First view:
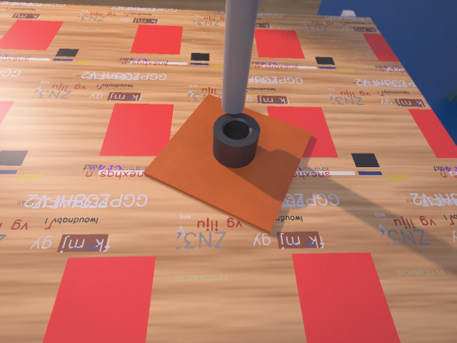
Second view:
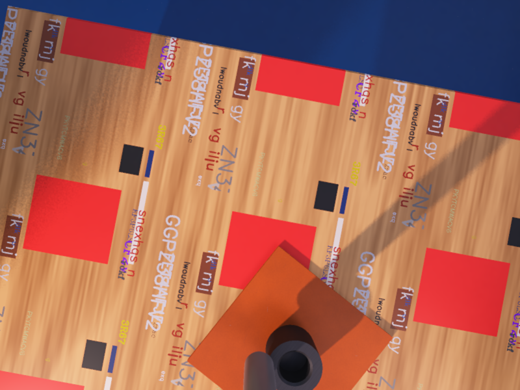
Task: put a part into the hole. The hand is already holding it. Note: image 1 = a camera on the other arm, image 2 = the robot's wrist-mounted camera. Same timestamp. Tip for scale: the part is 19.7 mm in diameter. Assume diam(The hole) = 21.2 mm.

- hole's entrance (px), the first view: [236, 128]
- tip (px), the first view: [232, 106]
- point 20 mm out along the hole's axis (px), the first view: [239, 109]
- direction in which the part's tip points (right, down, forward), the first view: [-0.06, 0.57, 0.82]
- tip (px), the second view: [258, 366]
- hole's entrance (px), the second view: [294, 368]
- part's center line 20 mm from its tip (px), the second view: [259, 382]
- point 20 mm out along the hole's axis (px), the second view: [299, 385]
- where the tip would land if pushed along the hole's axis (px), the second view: [258, 364]
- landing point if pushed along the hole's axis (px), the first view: [232, 107]

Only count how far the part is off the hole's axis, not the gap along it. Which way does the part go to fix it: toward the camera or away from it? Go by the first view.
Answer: Toward the camera, 23.9 mm.

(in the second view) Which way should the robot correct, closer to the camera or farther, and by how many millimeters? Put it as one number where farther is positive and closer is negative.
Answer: +5.8 mm
